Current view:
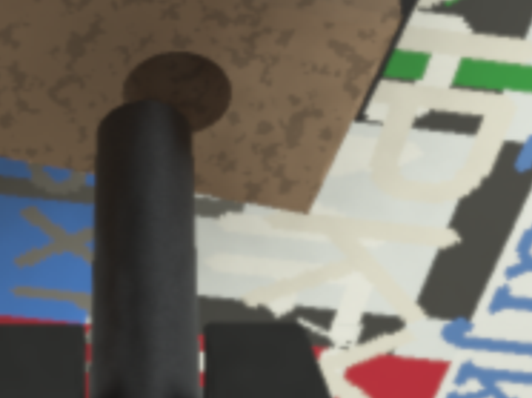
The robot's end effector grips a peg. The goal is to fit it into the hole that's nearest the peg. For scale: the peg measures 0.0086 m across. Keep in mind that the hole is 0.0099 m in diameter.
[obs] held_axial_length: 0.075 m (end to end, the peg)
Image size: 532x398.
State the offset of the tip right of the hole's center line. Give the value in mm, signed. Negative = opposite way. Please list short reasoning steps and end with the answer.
Tip at (144, 130), hole at (177, 94)
Gap along the axis ≈ 5.0 mm
Pushed straight in, it lands at (144, 93)
Its miss has a component of 32.7 px left
Scale that way ≈ 11.08 px/mm
Offset = 32.7 / 11.08 = 3.0 mm
Answer: -3.0
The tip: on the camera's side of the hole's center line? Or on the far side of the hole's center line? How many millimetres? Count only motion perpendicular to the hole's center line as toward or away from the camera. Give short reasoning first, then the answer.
Tip at (144, 130), hole at (177, 94)
Gap along the axis ≈ 5.0 mm
Pushed straight in, it lands at (144, 93)
Its miss has a component of 1.4 px towards the camera
Scale that way ≈ 8.52 px/mm
Offset = 1.4 / 8.52 = 0.2 mm
Answer: camera's side, 0.2 mm
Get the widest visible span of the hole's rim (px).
110 px
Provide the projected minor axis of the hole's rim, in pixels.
84 px
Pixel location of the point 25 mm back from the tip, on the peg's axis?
(144, 345)
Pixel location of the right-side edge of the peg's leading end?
(182, 130)
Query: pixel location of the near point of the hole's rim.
(176, 51)
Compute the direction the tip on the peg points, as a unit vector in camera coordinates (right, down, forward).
[0.01, -0.75, 0.66]
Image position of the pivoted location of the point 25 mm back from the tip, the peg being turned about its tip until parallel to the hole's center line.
(144, 345)
